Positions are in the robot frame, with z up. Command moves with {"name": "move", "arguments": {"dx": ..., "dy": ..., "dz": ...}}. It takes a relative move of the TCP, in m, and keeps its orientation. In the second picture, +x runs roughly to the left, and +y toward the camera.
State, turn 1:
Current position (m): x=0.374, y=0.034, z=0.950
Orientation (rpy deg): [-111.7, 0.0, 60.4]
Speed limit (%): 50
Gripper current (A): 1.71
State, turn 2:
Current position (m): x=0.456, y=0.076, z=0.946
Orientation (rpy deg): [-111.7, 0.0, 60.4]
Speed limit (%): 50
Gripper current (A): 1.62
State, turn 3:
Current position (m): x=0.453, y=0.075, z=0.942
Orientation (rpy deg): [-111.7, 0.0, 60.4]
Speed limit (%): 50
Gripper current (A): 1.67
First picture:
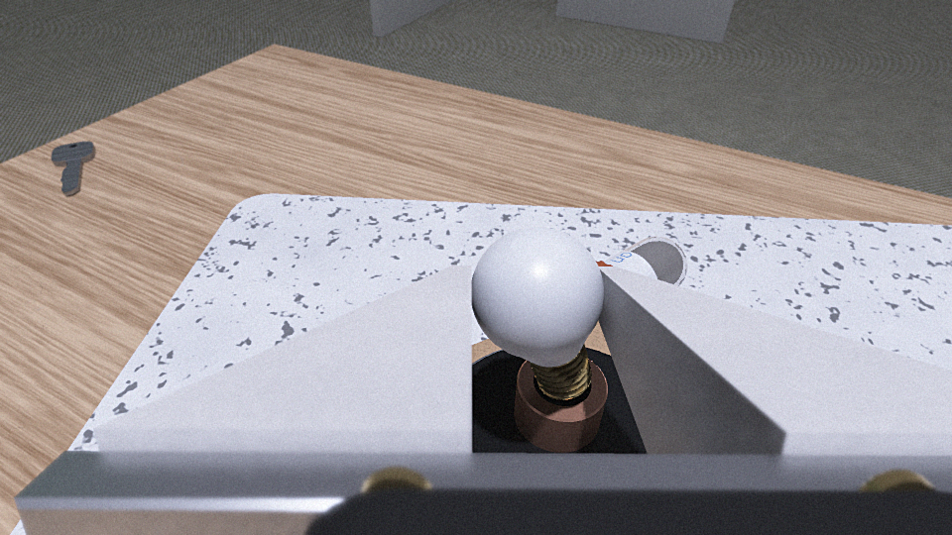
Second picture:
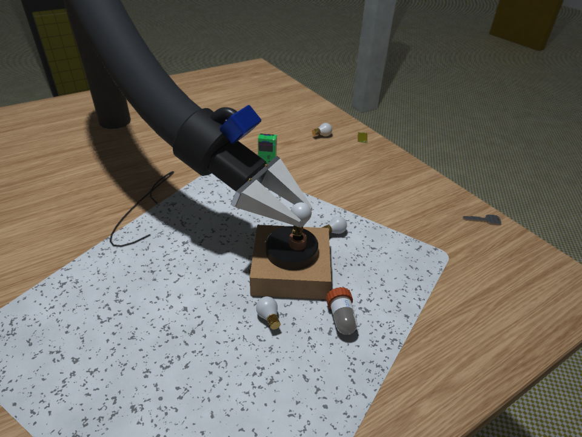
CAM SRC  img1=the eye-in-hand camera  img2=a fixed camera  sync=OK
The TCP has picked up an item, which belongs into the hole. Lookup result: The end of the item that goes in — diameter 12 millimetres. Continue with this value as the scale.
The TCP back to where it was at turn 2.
{"name": "move", "arguments": {"dx": 0.003, "dy": 0.001, "dz": 0.004}}
